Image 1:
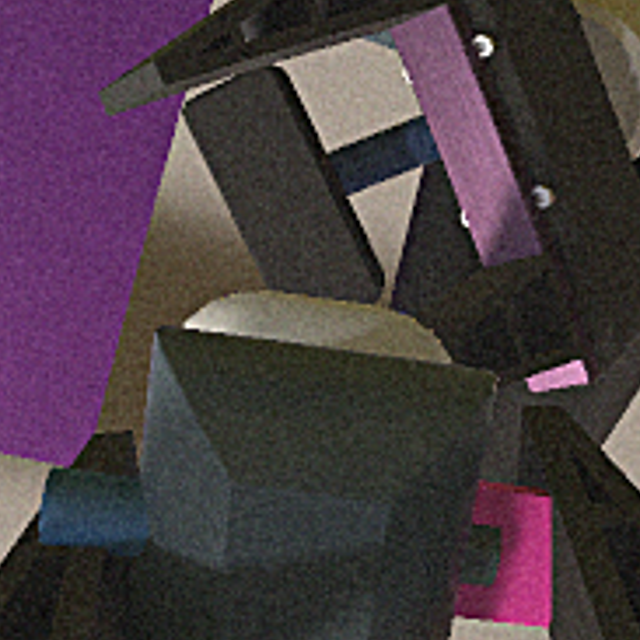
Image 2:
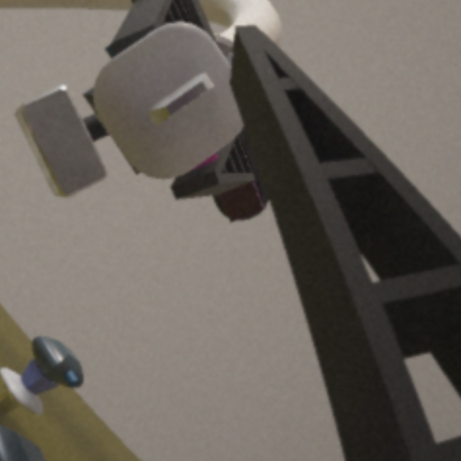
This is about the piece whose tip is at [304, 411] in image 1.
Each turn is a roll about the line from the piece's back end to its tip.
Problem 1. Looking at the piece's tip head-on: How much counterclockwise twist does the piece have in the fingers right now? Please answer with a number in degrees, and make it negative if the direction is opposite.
+11
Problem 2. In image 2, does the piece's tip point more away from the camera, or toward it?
toward
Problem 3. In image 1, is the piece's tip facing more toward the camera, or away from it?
away
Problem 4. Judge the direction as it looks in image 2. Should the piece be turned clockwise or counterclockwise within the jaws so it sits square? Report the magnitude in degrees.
clockwise, 11°
